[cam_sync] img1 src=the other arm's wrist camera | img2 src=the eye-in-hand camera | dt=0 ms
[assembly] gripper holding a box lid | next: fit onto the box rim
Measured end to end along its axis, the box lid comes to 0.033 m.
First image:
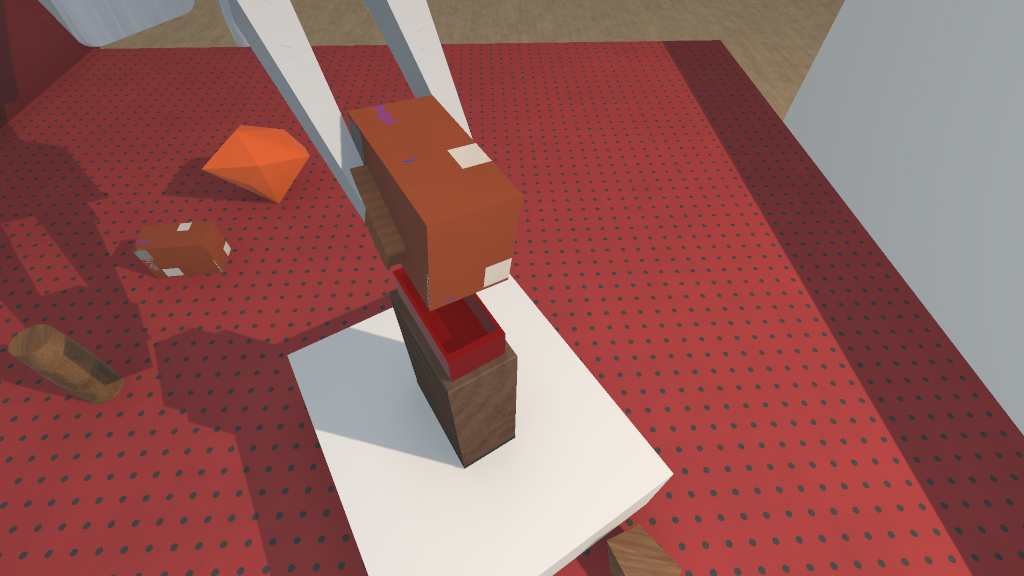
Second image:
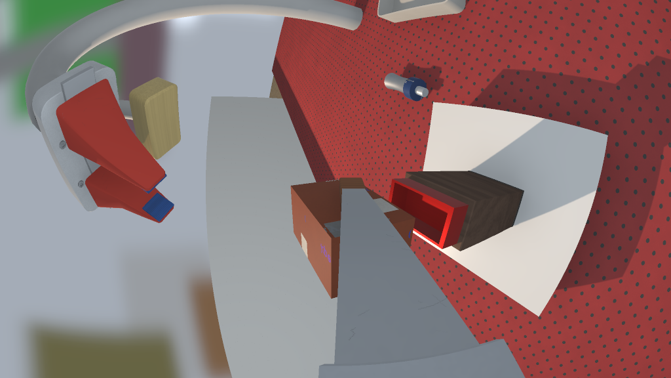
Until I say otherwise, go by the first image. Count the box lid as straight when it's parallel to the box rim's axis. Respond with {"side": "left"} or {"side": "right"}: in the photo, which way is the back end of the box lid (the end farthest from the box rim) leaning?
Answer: {"side": "right"}
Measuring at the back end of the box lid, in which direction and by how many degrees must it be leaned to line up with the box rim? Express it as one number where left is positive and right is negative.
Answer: +6°
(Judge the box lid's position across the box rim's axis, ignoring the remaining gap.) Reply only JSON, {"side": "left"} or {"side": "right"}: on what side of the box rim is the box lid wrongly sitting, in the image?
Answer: {"side": "left"}
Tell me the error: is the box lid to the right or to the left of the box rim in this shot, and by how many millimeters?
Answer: To the left, 1 millimeter
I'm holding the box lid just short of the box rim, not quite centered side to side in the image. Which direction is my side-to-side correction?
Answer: Rightward.
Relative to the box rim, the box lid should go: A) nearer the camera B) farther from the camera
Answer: A
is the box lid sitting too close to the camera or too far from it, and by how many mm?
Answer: too far from the camera, 3 mm
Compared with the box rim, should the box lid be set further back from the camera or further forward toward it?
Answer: Further forward
